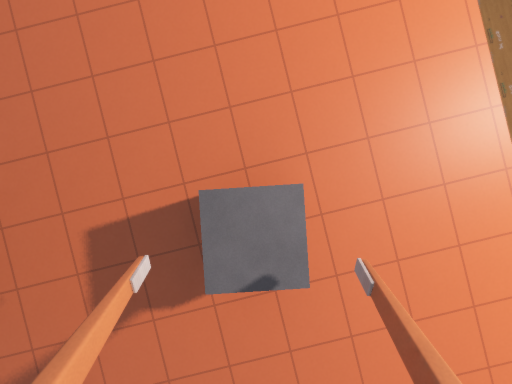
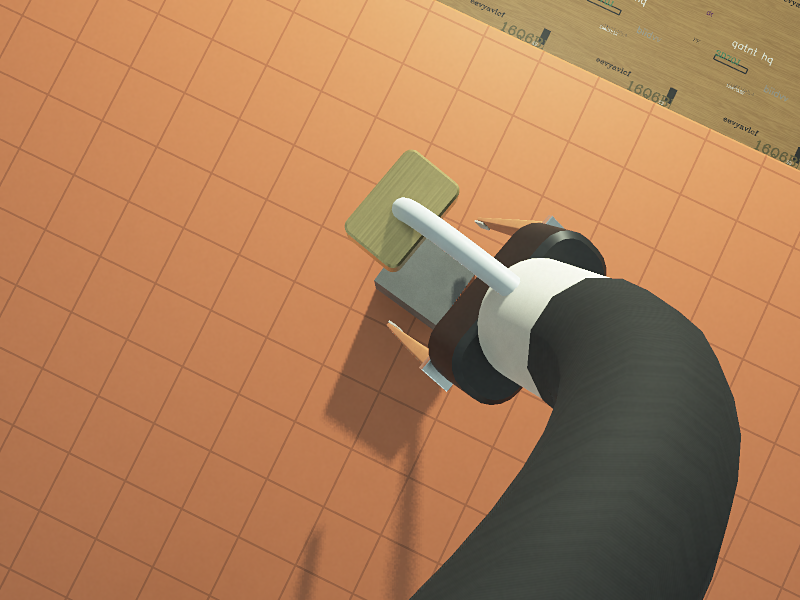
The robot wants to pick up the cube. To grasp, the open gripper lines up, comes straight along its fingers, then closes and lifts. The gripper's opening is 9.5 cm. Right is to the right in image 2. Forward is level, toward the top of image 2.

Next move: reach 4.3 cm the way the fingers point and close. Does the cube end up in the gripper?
Yes.
